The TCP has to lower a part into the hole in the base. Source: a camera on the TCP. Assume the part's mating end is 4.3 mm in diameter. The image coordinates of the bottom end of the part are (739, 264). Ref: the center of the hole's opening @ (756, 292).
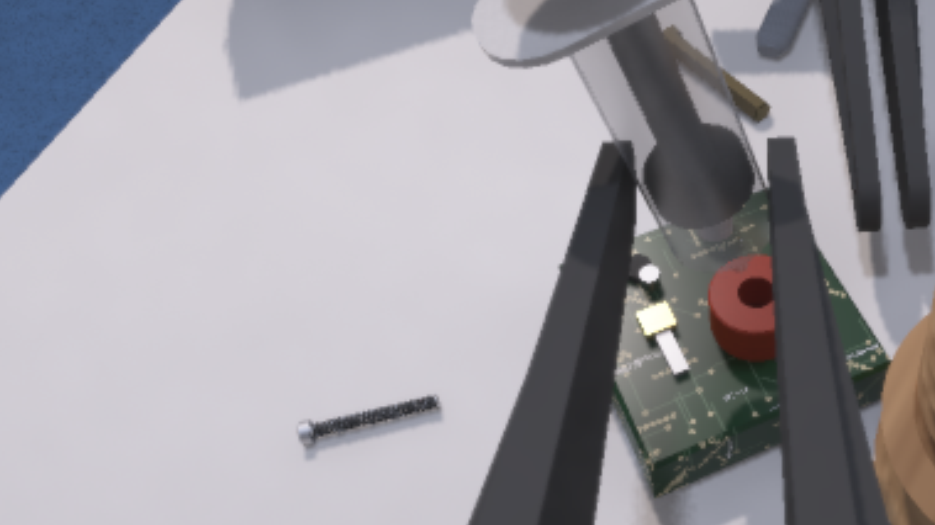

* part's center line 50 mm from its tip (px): (650, 69)
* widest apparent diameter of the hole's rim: 38 px
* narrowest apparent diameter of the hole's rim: 31 px
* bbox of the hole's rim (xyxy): [737, 276, 775, 308]
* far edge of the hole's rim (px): (755, 276)
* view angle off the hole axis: 35 deg
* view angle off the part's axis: 38 deg
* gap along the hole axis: 11.9 mm
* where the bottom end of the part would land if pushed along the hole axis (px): (740, 302)
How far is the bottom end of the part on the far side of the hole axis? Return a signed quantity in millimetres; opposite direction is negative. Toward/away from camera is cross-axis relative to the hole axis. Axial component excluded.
-2.2
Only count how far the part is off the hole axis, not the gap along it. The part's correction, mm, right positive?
3.0 mm
